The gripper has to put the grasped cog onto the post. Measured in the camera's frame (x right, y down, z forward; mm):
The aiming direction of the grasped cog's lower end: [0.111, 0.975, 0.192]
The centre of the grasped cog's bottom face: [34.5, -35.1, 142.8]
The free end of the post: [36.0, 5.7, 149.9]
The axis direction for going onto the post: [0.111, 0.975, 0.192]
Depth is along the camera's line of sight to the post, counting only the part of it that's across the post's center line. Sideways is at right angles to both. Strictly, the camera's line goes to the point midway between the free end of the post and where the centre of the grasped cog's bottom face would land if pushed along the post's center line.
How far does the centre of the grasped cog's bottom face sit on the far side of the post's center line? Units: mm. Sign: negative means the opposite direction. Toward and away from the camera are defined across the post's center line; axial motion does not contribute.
2
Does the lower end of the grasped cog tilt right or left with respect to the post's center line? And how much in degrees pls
0 degrees
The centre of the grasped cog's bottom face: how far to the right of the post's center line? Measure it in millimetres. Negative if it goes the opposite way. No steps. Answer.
3
